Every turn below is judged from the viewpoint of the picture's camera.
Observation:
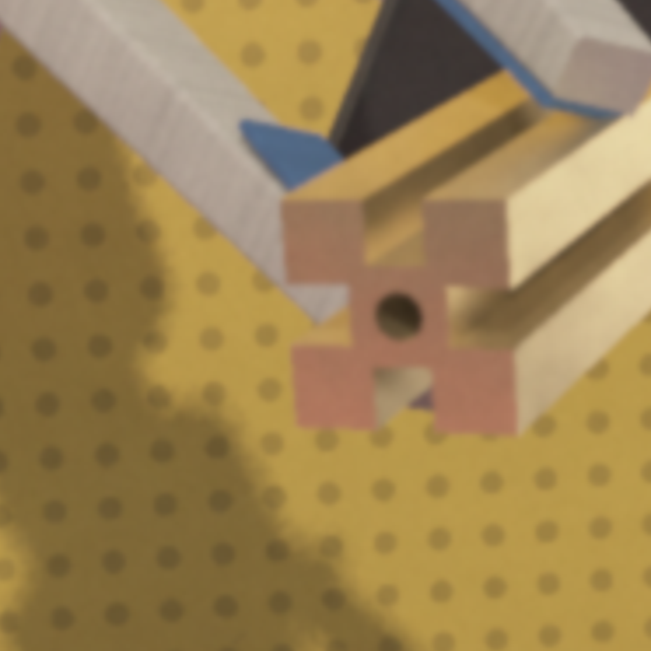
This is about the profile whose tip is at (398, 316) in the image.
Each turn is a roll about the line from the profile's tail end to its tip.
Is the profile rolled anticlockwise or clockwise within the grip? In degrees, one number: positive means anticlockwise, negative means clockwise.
29
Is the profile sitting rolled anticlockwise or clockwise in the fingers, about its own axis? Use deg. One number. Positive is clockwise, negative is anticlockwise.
-29
